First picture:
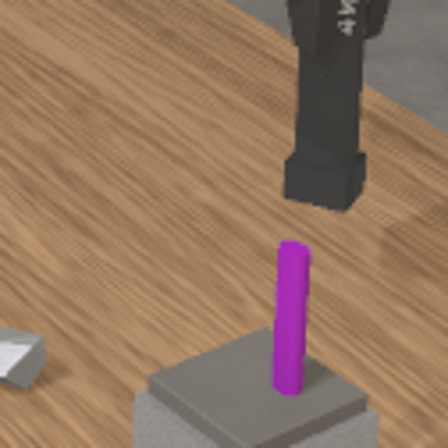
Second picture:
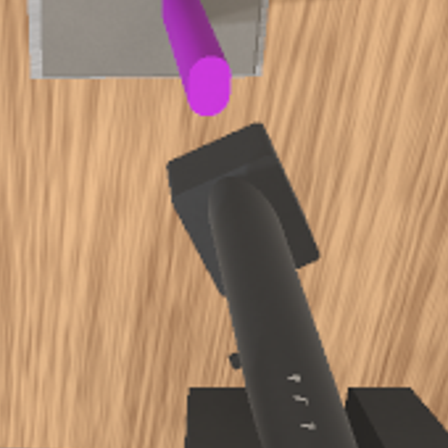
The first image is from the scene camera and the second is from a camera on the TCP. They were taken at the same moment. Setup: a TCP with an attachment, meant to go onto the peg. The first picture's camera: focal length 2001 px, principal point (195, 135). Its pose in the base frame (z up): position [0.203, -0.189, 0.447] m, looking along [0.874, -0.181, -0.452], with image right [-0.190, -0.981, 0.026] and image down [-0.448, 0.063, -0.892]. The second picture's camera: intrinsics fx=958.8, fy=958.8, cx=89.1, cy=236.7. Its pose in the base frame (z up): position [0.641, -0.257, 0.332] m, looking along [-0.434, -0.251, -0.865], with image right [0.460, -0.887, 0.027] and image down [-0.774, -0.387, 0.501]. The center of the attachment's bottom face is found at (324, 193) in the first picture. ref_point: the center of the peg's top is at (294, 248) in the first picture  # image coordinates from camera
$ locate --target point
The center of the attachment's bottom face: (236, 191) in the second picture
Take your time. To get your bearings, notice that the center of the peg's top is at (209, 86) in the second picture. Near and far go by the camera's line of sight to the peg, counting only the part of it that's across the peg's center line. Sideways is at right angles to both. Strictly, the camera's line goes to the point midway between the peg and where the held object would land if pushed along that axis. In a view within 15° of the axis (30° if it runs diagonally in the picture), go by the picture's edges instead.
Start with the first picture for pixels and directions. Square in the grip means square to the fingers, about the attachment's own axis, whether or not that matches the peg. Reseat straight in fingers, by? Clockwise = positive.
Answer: +27°
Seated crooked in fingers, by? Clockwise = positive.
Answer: -27°
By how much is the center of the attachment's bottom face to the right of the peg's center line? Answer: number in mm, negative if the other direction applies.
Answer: 6.2
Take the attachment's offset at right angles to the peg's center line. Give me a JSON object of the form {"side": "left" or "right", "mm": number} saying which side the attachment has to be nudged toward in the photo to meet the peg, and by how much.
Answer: {"side": "left", "mm": 6.2}
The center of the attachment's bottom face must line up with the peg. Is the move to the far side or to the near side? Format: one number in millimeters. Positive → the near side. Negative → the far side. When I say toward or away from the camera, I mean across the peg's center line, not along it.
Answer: -4.3
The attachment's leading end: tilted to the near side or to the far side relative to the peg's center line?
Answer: far side
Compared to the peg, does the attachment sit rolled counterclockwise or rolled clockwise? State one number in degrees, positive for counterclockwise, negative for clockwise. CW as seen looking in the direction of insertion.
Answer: 27
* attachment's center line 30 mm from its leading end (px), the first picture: (329, 79)
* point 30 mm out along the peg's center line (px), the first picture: (301, 136)
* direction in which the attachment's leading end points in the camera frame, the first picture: [-0.01, 0.88, 0.47]
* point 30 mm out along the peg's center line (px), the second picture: (245, 184)
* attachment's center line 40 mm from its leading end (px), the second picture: (294, 396)
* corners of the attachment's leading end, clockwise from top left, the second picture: (163, 162), (260, 118), (307, 219), (214, 258)
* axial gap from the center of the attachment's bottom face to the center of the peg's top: 17.7 mm
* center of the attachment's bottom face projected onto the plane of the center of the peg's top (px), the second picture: (217, 135)
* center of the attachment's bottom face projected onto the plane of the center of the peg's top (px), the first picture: (319, 258)
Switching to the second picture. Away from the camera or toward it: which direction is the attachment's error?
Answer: Away from the camera.
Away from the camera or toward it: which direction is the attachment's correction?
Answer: Toward the camera.
